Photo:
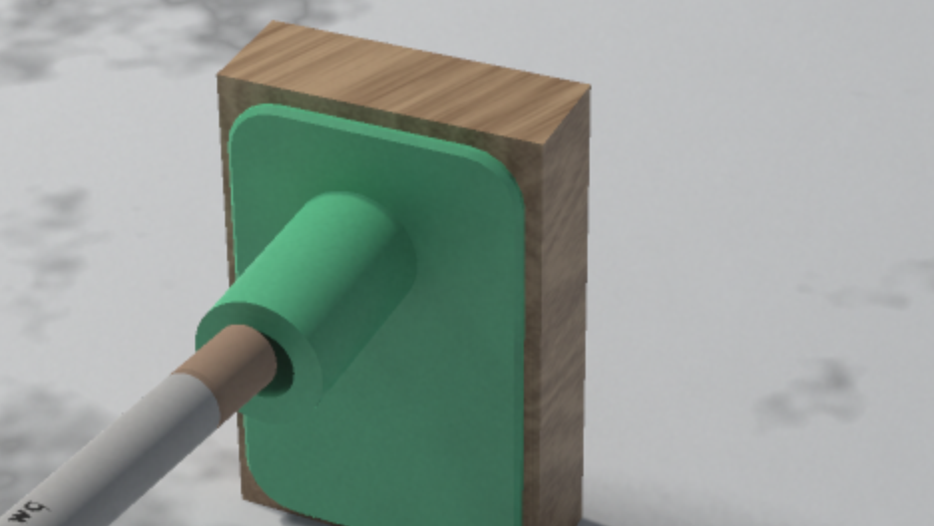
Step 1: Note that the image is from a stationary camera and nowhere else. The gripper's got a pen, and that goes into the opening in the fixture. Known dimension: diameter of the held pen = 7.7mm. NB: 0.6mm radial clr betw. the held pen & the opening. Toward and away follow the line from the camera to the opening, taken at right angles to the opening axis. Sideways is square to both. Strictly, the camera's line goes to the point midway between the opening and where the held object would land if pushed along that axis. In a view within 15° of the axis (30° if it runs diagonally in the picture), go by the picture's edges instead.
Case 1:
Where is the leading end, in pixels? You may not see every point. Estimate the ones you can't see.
[251, 351]
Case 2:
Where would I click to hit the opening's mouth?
[258, 363]
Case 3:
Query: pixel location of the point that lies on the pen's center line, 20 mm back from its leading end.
[151, 437]
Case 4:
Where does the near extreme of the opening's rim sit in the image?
[277, 341]
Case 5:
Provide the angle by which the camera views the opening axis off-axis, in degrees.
45
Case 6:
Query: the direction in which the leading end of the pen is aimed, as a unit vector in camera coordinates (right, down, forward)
[0.53, -0.38, 0.76]
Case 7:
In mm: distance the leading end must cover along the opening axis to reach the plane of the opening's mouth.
1.6 mm
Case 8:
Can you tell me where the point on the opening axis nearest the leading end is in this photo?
[251, 371]
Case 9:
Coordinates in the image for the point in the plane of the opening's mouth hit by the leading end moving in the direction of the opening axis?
[257, 343]
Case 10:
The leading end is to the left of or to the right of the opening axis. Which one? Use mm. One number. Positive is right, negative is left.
-1.4
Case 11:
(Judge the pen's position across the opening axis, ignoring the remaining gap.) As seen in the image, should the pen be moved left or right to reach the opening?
Right
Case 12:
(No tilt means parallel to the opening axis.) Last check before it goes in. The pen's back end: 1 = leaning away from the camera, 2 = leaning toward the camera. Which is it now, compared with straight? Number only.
2
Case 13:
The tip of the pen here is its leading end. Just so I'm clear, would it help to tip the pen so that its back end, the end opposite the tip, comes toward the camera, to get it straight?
No
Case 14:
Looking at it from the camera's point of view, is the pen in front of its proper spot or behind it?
front
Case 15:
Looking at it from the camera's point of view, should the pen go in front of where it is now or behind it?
behind
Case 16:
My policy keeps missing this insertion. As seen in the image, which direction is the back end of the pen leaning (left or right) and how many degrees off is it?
Left, 6 degrees
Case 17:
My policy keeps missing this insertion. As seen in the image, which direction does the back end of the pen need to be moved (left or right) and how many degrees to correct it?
Right, 6 degrees
